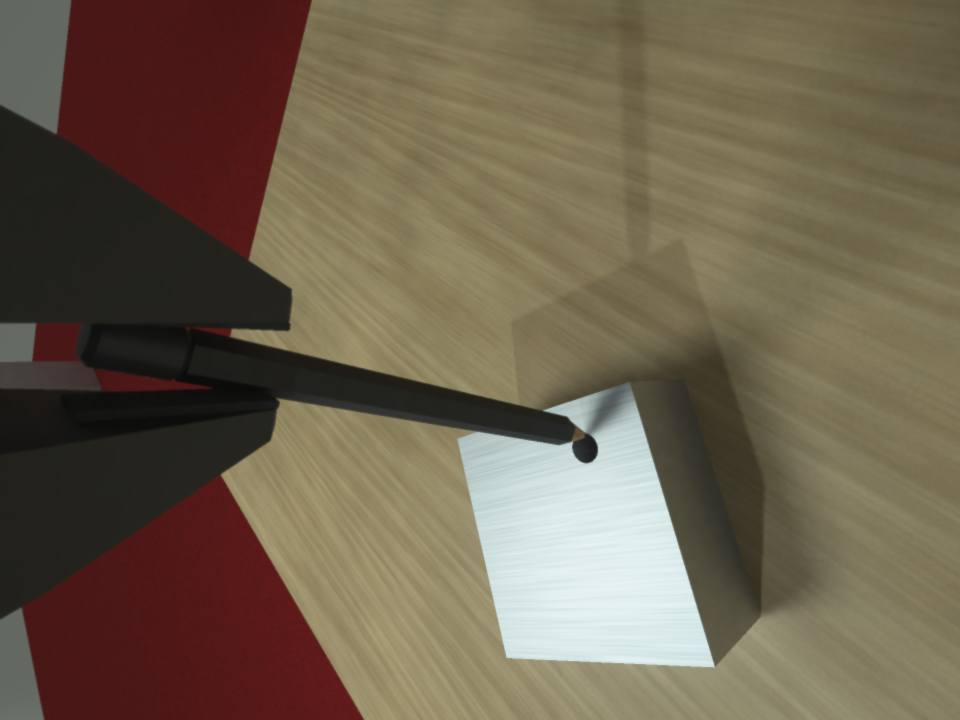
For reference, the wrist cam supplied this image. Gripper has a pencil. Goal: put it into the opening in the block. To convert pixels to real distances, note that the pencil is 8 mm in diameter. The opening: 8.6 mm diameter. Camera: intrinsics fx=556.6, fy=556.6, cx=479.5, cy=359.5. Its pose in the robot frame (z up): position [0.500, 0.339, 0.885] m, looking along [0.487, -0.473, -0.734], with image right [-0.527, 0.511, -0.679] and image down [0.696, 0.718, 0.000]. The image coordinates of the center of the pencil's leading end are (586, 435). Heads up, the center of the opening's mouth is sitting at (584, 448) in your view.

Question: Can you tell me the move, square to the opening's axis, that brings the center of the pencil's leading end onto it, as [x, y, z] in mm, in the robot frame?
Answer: [3.0, 2.1, 0.0]

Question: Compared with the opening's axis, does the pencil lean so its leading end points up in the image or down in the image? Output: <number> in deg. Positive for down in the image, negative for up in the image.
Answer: 11

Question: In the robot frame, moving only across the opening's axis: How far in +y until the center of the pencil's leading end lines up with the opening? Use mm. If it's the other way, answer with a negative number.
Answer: 2.1

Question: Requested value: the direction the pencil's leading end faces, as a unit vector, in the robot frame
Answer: [0.14, 0.15, -0.98]

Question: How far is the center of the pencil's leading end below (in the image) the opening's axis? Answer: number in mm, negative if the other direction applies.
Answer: -3.3

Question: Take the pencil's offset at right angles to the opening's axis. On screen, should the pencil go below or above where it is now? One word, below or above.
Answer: below

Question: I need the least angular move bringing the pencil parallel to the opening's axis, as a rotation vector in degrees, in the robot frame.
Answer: [-9, 8, 0]

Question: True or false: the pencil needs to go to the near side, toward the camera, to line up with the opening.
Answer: False

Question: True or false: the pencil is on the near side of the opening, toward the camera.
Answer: True

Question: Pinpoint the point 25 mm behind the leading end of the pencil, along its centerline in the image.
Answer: (533, 424)

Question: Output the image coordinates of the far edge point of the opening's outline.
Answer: (572, 450)

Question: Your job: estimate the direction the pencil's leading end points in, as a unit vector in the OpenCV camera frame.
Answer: [0.67, 0.20, 0.72]

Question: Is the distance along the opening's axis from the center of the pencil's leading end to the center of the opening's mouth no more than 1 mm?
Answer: Yes

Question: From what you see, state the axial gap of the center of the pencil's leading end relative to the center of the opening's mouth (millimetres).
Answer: 0.2 mm

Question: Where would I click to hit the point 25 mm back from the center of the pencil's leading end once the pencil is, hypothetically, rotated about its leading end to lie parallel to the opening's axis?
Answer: (532, 445)

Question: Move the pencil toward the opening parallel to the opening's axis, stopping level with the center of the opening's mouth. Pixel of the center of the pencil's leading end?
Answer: (587, 435)

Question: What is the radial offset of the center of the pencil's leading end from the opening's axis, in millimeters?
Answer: 3.7 mm
